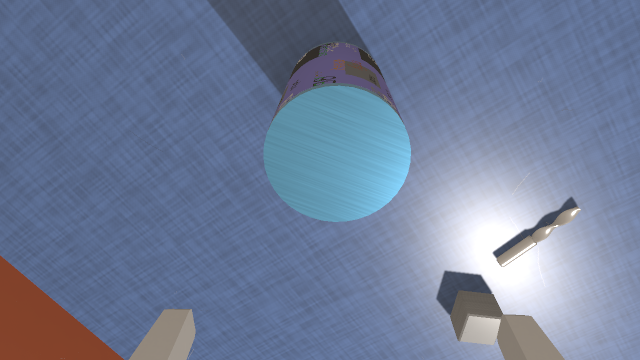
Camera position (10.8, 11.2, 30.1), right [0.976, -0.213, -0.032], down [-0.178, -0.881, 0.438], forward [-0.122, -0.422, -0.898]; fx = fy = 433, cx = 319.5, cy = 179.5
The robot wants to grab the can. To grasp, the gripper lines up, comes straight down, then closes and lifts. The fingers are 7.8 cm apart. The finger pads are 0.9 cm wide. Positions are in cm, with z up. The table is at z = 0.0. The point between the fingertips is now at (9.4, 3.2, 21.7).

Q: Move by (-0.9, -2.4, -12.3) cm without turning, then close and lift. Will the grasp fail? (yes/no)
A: yes

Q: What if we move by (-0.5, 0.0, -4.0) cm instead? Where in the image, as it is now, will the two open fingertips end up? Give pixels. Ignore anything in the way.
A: (214, 237) and (444, 240)

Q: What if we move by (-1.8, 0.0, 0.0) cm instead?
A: (128, 329) and (426, 335)

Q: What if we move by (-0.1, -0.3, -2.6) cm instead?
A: (218, 267) and (469, 271)

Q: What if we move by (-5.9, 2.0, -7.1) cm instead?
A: (91, 174) and (284, 175)

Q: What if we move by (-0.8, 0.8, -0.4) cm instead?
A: (158, 291) and (460, 296)
